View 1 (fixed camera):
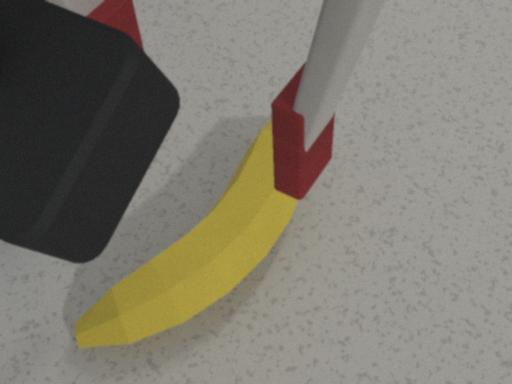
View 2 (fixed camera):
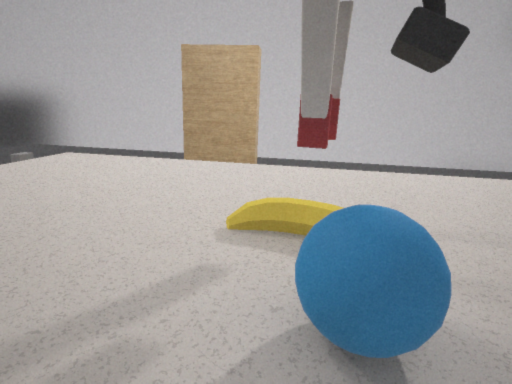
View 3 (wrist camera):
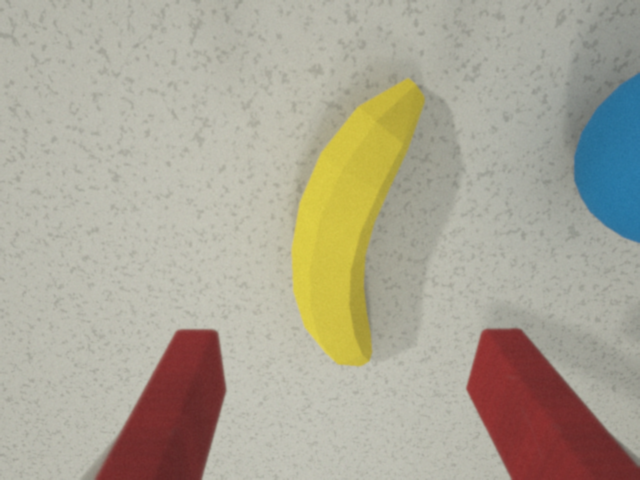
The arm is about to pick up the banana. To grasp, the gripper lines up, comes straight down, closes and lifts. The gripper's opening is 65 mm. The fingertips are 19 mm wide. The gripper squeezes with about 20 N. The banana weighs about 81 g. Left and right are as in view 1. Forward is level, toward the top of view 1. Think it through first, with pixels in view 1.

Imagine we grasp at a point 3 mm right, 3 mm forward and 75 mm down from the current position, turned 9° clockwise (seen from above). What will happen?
Open fingertips: [180, 204] and [289, 282]
Their height above the table: 10 mm
Way in: clear.
The fingers overlap it by 19 mm from their tips.
Width at the pads: 35 mm
Once gripped, the pads press on it about 5° from head-on.
Weight: about 81 g
Center of mass: [222, 231], 6 mm horizontally from the middle of where it's gripped
The pads can hold that.
Answer: It's held firmly, and lifts cleanly.
